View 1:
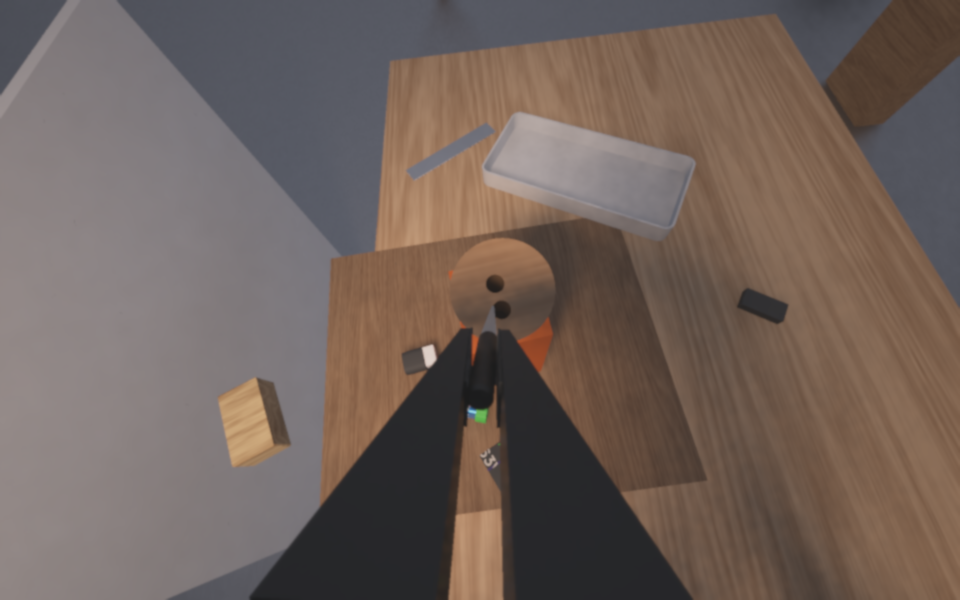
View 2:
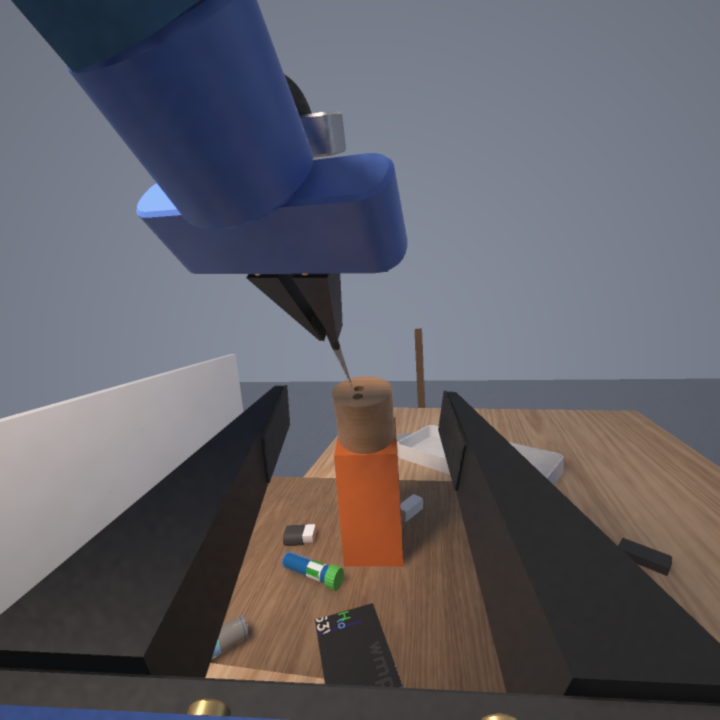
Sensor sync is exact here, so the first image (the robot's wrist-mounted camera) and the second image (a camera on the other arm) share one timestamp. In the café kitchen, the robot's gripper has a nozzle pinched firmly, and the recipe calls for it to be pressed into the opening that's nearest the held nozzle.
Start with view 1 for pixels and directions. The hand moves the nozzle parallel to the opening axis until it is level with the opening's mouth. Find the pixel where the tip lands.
(492, 309)

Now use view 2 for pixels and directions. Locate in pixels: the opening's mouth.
(357, 396)

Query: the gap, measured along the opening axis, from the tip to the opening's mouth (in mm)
12.1 mm

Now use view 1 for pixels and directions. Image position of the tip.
(492, 306)

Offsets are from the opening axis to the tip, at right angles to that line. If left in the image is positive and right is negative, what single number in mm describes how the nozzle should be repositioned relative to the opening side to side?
-5.0 mm

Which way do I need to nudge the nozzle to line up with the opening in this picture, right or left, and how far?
Right, 5.0 mm

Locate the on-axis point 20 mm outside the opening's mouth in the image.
(502, 305)

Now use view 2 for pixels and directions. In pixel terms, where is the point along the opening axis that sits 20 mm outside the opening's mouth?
(355, 378)

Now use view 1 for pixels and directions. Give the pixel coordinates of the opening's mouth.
(501, 309)

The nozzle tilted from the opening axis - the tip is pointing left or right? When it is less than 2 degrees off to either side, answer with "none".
Right

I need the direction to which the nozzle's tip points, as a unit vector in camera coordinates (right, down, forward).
[0.07, -0.23, 0.97]

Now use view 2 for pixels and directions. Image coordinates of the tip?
(351, 385)

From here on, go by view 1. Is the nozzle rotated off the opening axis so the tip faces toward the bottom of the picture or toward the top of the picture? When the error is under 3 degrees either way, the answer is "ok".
Up

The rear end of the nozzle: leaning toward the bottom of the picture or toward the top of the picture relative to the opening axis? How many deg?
Down, 22 degrees

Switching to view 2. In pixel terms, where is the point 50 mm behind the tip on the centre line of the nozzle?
(336, 348)

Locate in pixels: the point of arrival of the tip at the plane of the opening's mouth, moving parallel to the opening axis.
(352, 396)

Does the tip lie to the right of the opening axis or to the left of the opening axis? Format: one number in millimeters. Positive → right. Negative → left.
-4.6

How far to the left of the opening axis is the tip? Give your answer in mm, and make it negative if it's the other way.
+4.6

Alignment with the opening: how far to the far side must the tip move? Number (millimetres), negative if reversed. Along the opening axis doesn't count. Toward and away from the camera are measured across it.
-2.0
